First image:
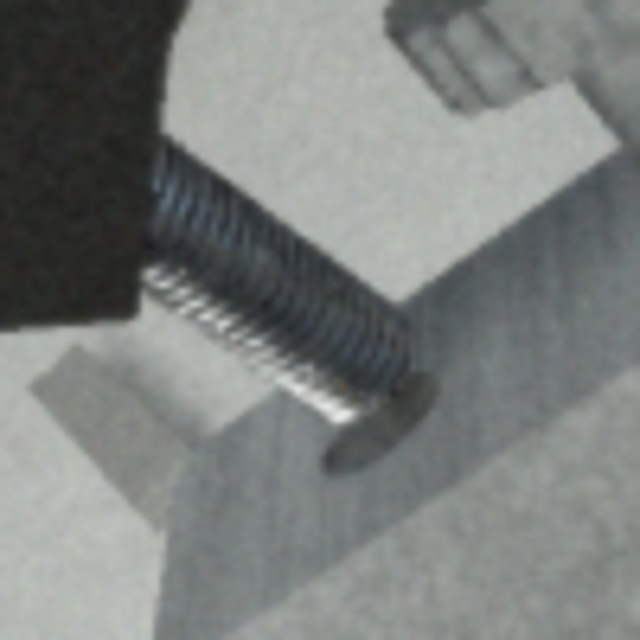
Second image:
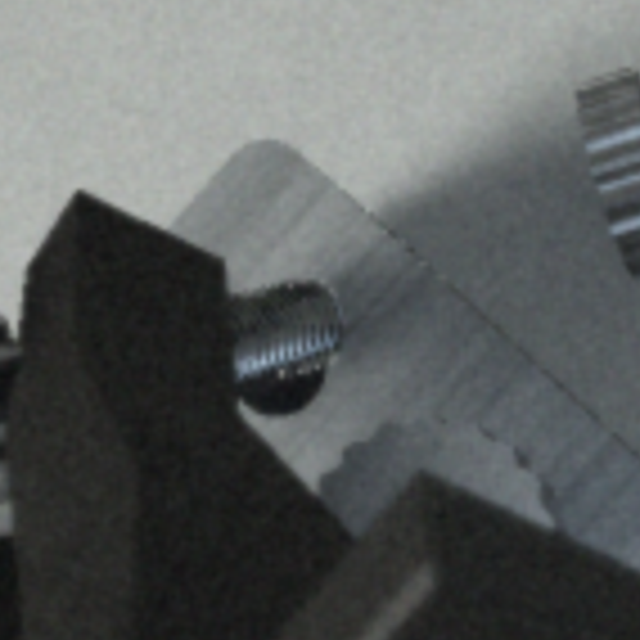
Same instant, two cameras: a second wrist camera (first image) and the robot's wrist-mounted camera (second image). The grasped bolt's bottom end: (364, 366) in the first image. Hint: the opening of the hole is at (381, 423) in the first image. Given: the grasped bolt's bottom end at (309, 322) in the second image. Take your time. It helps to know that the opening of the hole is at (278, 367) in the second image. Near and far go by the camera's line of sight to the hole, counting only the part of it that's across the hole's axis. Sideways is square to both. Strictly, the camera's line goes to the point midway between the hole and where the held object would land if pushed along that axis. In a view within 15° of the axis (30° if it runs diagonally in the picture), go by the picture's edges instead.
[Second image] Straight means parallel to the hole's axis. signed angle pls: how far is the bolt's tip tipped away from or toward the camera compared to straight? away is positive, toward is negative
-9°
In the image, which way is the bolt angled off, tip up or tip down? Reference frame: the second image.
Tip up
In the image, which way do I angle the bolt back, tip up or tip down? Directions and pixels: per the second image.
Tip down
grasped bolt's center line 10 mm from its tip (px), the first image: (259, 290)
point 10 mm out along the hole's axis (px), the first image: (272, 299)
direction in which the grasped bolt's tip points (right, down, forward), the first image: [0.69, 0.36, 0.62]
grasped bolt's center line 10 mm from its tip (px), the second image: (240, 340)
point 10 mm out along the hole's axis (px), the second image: (242, 349)
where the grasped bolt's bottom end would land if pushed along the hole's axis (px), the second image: (315, 326)
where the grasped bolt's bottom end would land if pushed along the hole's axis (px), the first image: (382, 386)
